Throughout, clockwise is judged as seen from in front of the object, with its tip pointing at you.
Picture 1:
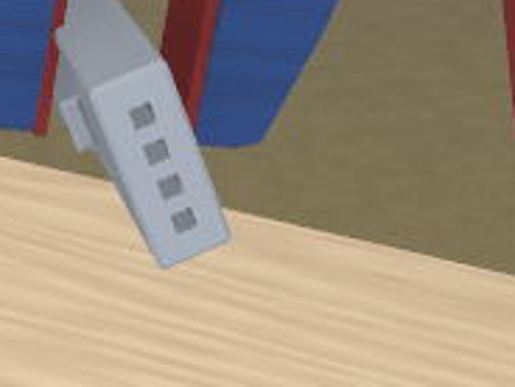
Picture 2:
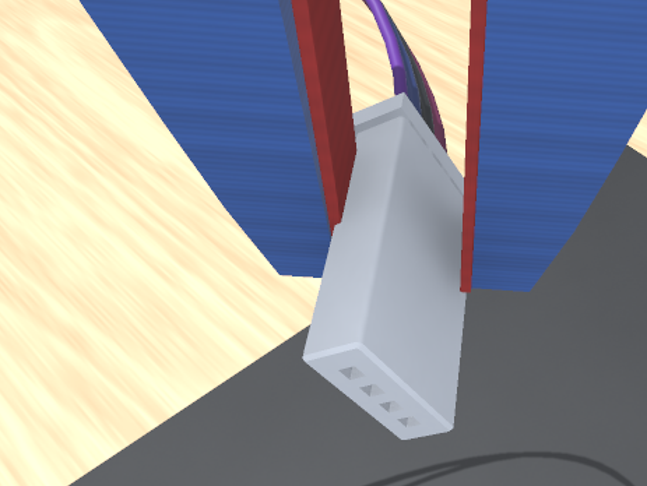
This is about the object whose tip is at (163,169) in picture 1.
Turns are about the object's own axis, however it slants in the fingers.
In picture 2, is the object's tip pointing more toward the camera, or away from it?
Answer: toward

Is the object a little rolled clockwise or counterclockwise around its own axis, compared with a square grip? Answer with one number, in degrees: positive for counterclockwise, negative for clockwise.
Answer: 30
